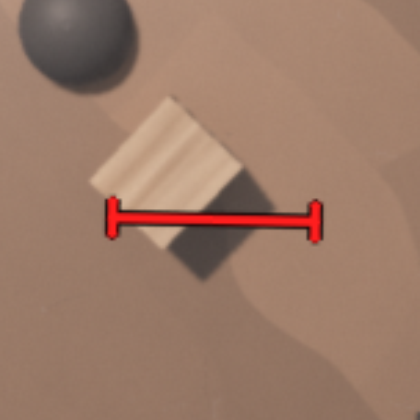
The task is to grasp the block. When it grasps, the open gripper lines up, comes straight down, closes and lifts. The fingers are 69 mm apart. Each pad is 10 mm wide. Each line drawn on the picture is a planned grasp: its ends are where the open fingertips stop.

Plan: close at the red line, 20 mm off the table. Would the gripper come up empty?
Yes
